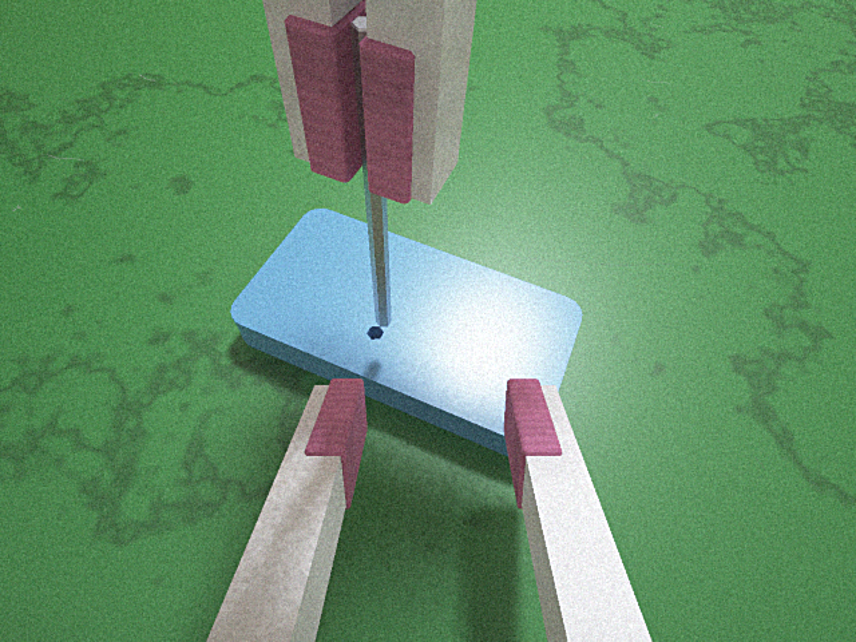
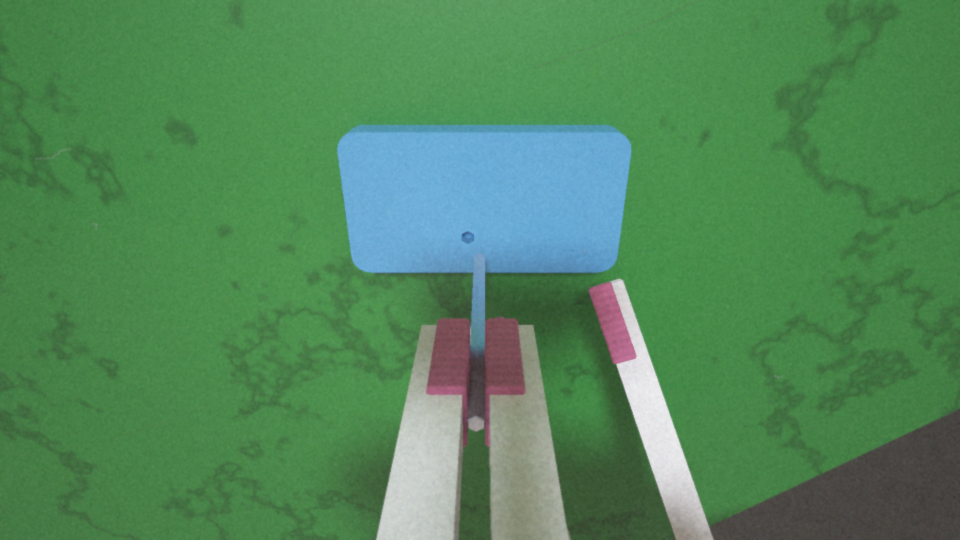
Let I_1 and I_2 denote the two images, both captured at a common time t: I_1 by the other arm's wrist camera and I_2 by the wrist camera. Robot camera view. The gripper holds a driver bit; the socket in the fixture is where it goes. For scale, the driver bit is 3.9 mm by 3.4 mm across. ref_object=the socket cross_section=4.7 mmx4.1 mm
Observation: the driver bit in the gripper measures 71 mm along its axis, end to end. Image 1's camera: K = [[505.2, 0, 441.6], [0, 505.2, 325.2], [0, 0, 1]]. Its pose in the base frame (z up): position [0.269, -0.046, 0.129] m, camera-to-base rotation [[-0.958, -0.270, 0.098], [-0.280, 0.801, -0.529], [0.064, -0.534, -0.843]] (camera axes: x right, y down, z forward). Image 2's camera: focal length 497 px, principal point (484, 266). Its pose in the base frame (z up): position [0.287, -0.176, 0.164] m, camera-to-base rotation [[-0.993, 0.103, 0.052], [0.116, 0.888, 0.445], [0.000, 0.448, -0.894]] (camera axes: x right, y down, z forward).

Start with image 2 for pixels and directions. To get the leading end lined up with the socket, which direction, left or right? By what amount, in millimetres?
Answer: left, 4 mm

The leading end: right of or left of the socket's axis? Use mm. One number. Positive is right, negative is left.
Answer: 4

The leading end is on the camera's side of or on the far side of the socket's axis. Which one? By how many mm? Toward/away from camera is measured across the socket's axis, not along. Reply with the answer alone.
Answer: far side, 2 mm

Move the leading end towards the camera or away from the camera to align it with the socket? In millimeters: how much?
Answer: towards, 2 mm

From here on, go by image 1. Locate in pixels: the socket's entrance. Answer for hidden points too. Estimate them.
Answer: (375, 332)

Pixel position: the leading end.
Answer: (383, 321)

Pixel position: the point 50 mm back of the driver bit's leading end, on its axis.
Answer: (373, 157)

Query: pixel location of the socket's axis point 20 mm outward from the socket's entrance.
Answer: (371, 288)

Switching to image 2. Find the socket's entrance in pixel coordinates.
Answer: (467, 237)

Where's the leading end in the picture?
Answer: (479, 258)

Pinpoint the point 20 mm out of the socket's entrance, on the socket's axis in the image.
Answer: (465, 264)

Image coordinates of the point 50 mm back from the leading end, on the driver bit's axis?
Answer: (477, 354)

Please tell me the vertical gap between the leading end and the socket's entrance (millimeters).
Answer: 11 mm

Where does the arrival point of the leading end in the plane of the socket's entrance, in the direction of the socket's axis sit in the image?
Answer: (479, 243)

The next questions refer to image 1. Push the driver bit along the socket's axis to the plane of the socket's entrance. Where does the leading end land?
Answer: (385, 344)
